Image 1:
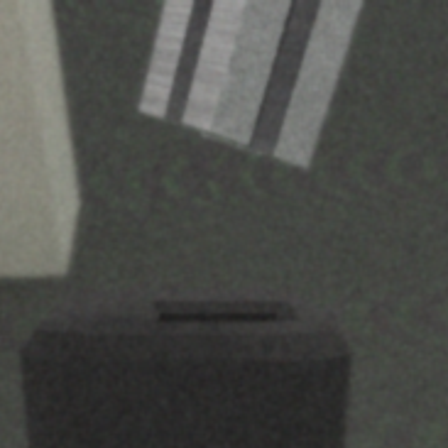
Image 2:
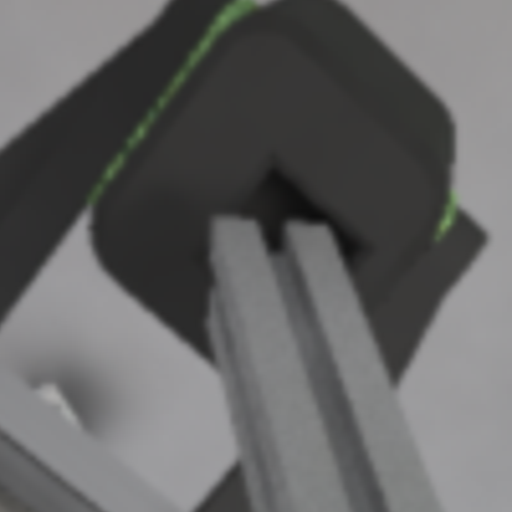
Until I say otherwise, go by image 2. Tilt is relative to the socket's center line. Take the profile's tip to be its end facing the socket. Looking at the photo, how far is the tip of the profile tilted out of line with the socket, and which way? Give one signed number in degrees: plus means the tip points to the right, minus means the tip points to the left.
-12°
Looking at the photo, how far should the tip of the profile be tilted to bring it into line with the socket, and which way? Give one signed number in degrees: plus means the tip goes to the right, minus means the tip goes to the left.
12°
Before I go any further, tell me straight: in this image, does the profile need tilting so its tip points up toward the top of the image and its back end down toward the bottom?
No
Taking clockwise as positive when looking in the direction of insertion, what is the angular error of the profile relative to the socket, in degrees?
-35°
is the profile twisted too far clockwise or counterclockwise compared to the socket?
counterclockwise
